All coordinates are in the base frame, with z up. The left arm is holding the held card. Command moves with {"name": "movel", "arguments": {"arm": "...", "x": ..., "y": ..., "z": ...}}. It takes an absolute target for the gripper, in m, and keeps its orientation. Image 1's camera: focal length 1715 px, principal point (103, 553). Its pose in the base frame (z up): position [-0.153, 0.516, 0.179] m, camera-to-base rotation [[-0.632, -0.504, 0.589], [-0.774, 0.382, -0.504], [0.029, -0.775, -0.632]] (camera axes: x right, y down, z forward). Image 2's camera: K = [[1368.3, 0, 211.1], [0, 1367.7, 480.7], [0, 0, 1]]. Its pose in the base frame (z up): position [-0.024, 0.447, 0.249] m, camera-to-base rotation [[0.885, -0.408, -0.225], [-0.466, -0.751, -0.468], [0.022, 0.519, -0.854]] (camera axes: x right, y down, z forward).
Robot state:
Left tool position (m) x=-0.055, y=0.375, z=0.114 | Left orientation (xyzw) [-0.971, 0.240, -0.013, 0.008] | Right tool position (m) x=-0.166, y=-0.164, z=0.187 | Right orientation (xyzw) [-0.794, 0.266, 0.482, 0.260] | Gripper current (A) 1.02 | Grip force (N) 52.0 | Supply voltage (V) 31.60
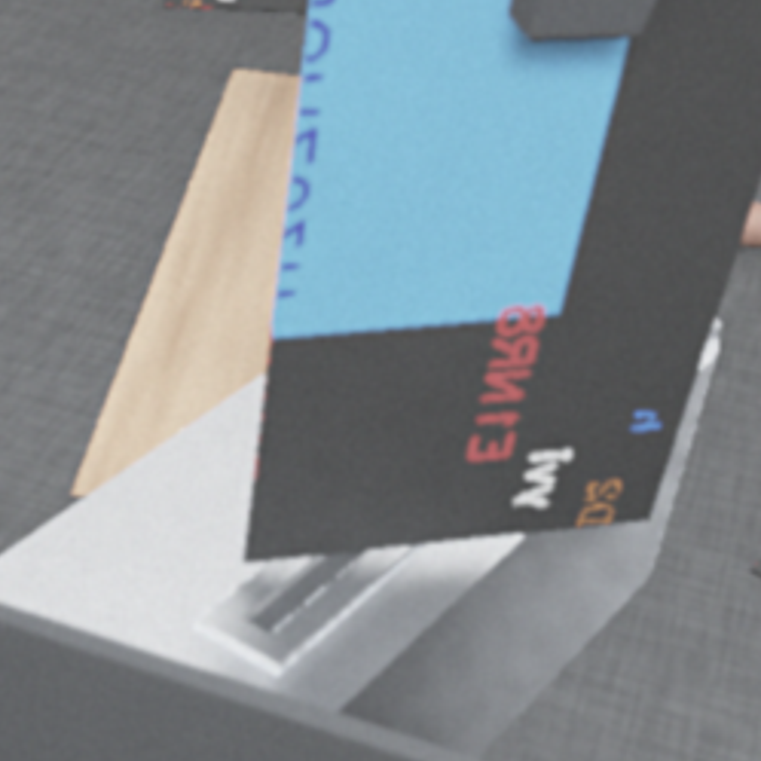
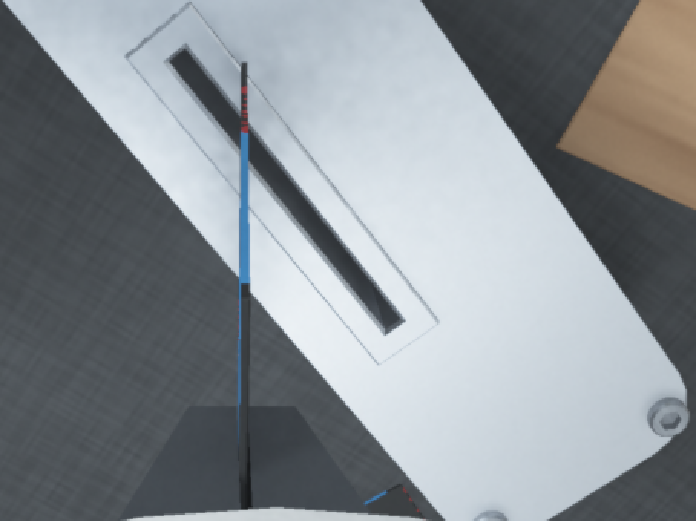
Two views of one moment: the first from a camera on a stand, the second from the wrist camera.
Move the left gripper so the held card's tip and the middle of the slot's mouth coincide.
{"name": "movel", "arguments": {"arm": "left", "x": -0.046, "y": 0.376, "z": 0.113}}
